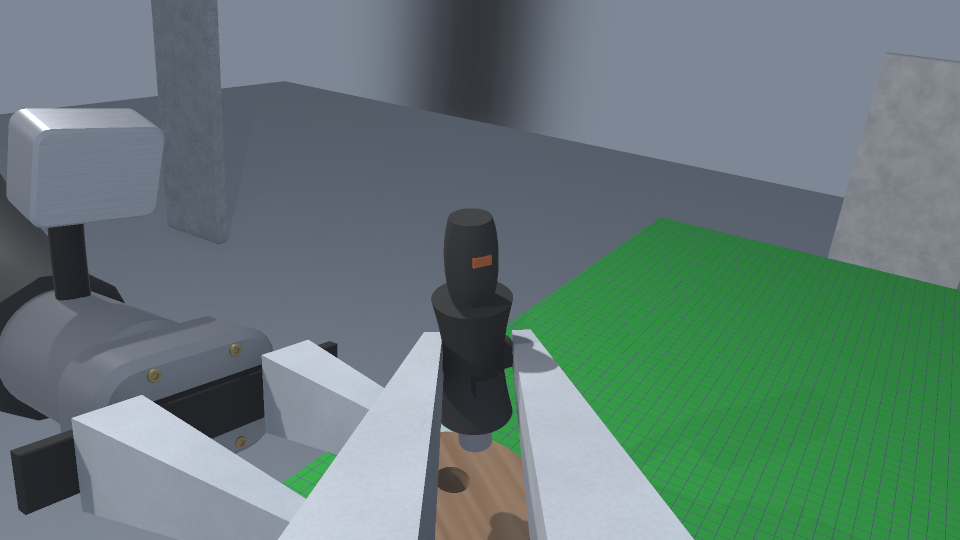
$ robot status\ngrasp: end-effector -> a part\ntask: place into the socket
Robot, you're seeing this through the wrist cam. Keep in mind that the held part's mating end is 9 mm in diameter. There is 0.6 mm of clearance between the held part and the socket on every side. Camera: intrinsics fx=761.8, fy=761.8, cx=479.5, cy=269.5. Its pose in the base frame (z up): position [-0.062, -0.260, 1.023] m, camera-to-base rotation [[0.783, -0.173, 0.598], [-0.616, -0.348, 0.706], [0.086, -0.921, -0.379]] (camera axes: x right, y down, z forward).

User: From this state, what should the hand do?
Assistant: Tilt the part's back end 8.4 deg right, pivoting on its tip. Move the part 4.7 mm left and 1.8 mm farther from the camera. Then guide it straight in.
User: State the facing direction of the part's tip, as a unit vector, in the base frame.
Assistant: [0.14, 0.01, -0.99]
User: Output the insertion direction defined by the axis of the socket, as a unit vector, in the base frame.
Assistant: [0.02, 0.11, -0.99]
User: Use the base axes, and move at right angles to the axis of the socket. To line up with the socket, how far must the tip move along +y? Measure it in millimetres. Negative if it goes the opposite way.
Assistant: 4.5
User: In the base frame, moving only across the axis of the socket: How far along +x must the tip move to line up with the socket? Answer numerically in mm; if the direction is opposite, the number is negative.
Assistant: -2.2
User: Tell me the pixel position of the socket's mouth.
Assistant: (452, 479)
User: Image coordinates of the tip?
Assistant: (475, 441)
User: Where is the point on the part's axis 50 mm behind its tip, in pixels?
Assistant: (471, 279)
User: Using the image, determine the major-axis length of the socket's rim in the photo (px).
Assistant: 36 px
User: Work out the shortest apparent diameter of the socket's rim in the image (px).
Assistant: 26 px
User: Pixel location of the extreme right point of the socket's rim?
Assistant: (470, 482)
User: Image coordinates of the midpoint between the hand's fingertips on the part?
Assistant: (477, 344)
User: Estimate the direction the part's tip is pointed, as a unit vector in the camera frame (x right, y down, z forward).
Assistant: [0.01, 0.88, 0.47]
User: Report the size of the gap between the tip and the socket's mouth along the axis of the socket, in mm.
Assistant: 16.5 mm
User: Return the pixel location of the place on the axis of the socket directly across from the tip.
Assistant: (459, 434)
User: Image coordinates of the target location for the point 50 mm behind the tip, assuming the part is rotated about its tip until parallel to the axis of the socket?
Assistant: (502, 280)
